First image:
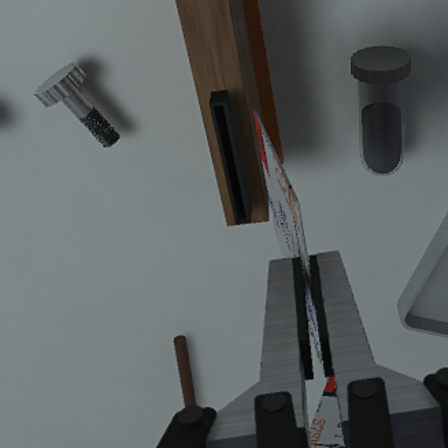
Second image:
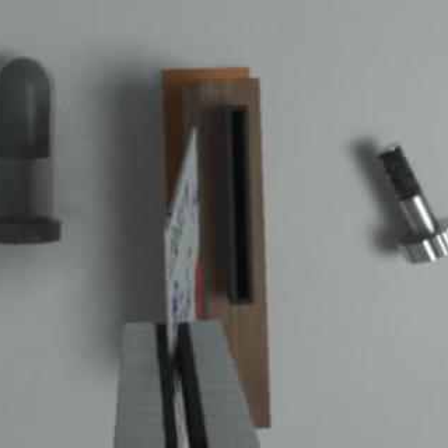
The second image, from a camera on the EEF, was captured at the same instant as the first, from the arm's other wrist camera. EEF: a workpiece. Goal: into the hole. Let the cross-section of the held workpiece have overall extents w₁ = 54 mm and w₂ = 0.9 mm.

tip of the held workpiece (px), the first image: (265, 174)
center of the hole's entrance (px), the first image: (231, 166)
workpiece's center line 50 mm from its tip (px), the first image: (288, 232)
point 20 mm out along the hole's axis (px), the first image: (228, 196)
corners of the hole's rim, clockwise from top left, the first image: (214, 107), (222, 106), (246, 219), (239, 220)
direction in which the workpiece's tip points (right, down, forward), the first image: [-0.19, -0.25, 0.95]
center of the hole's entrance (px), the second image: (239, 204)
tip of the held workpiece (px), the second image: (196, 220)
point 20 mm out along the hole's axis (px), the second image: (252, 211)
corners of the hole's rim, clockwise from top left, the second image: (231, 111), (242, 110), (248, 298), (237, 299)
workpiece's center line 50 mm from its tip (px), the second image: (184, 290)
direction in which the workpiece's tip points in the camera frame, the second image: [0.10, -0.20, 0.98]
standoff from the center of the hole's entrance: 12.5 mm
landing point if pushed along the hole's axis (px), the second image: (191, 215)
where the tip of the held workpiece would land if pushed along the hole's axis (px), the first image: (265, 156)
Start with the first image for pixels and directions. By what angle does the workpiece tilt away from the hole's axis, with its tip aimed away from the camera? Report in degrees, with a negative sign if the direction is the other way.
14
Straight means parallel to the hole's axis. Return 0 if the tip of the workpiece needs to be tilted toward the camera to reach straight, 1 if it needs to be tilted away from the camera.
0
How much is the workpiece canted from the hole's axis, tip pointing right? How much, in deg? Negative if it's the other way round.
-8
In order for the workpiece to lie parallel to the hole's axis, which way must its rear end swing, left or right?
left
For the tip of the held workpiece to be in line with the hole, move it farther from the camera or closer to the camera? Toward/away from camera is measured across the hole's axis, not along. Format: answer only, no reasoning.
farther
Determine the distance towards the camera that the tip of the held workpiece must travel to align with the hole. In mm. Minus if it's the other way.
-5.6
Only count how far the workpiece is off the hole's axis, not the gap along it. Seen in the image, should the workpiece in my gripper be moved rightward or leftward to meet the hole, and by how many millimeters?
Leftward, 13.8 mm
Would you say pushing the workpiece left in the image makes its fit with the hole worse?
No
